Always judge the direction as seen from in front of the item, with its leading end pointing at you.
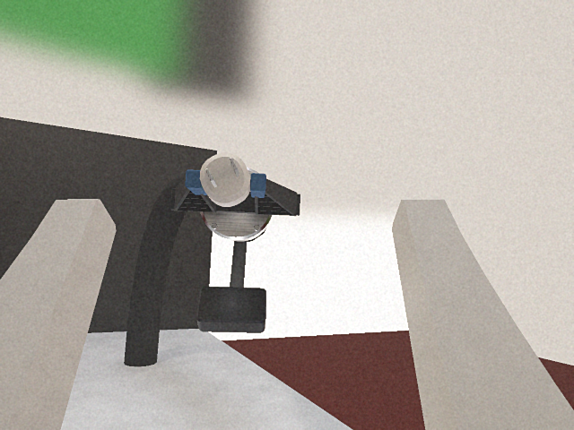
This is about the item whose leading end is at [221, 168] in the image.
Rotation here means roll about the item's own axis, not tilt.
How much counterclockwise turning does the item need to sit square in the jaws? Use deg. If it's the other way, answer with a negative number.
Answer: -28.4
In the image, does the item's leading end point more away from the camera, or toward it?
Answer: toward
